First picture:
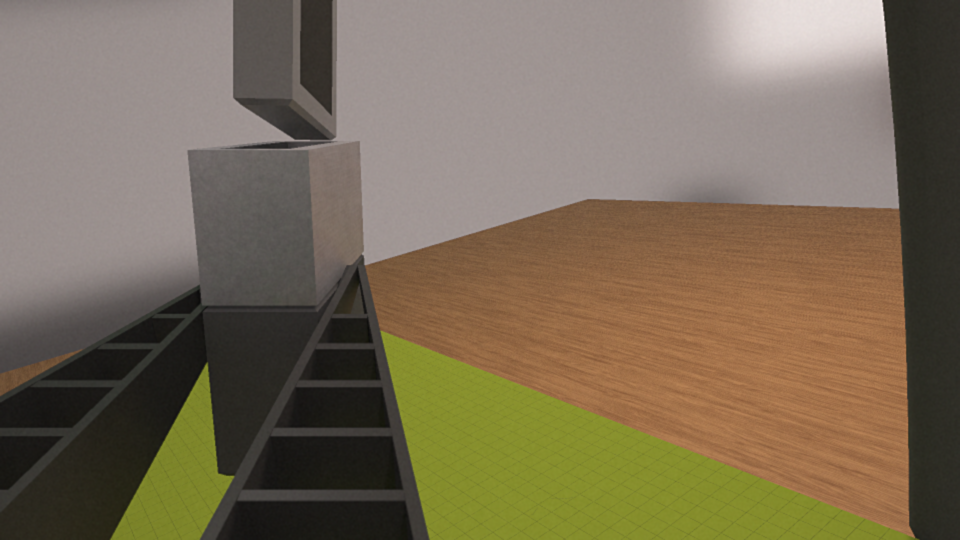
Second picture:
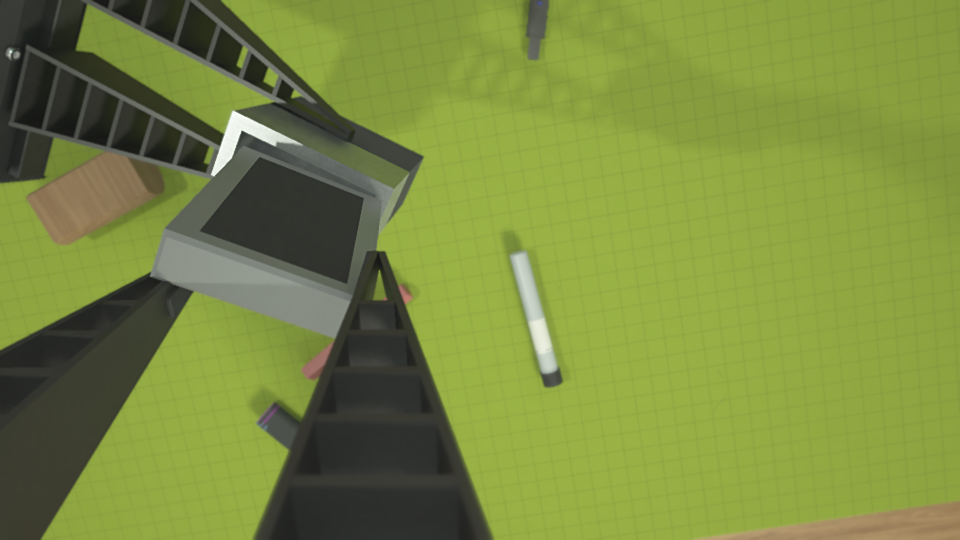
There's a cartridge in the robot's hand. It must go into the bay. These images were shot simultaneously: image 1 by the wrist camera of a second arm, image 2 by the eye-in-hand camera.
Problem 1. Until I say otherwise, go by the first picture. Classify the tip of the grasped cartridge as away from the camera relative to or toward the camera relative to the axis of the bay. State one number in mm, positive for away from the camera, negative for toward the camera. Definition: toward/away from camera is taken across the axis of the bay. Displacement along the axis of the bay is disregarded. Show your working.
The first picture: leading end at (292, 125), bay at (289, 144)
The second picture: leading end at (308, 189), bay at (302, 181)
Let g be the gap along the axis, d the offset away from the first picture's camera, and s the offset to the right in the first picture
s ≈ 0.9 mm
In the first picture it looks 4.0 mm out along the axis: 1.0 g + 0.03 d = 4.0
In the second picture it looks -0.4 mm out along the axis: 0.37 g - 0.71 d + 0.6 s = -0.4
Solving: g = 3.9 mm, d = 3.4 mm
=> 3.4
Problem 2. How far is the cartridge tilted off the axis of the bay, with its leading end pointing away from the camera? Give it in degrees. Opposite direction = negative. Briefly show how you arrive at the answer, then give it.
Leading end at (292, 125)
20 mm back along its center line: (292, 29)
If it were straight, that would be at (286, 24)
The difference has a component of 2.3 px away from the camera
At about 0.64 px/mm, that's 2.3 / 0.64 = 3.6 mm
Its rear end leans asin(3.6 / 20) = 10° that way, so its leading end points toward the camera
=> -10
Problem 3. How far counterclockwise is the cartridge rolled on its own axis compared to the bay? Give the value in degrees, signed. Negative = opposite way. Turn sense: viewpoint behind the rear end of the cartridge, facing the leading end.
1
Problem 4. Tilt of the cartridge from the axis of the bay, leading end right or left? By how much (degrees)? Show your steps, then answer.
Leading end at (292, 125)
20 mm back along its center line: (292, 29)
If it were straight, that would be at (286, 24)
The difference has a component of 6.3 px right
At about 5.02 px/mm, that's 6.3 / 5.02 = 1.3 mm
Its rear end leans asin(1.3 / 20) = 4° that way, so its leading end points left
=> Left, 4 degrees
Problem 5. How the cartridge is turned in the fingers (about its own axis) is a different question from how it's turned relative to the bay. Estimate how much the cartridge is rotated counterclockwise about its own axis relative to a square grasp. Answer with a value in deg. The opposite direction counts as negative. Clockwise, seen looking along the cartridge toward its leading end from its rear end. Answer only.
-24
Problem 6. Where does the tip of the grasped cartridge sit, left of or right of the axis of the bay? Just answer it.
Right
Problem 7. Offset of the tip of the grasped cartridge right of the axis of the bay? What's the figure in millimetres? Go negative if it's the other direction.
0.9
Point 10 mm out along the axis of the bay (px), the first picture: (285, 94)
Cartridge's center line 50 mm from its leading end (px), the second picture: (278, 256)
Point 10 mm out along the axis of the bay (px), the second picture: (290, 188)
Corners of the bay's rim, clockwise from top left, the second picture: (241, 130), (376, 195), (360, 231), (228, 168)
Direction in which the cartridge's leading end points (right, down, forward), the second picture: [-0.10, -0.40, 0.91]
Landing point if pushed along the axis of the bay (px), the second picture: (312, 186)
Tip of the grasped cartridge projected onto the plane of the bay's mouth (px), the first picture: (293, 143)
